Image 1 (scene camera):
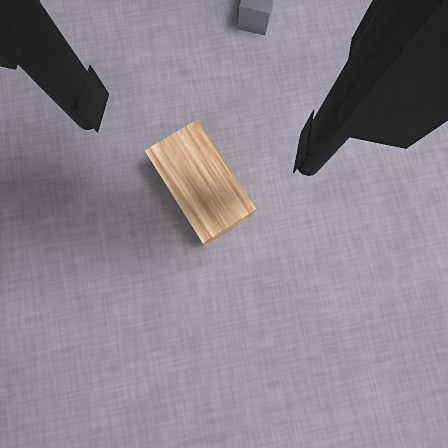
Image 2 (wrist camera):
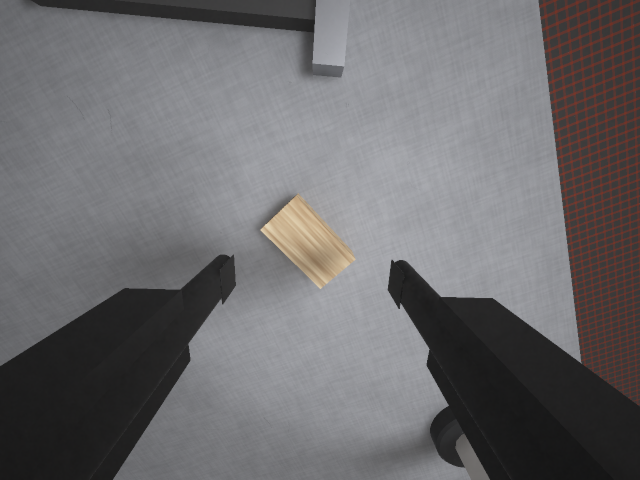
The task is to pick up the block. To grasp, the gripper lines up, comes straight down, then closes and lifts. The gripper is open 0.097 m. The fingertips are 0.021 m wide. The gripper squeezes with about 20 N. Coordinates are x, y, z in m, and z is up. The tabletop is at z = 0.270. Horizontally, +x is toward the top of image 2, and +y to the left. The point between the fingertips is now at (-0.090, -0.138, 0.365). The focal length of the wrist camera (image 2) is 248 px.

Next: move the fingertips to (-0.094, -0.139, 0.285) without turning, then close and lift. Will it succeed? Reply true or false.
true
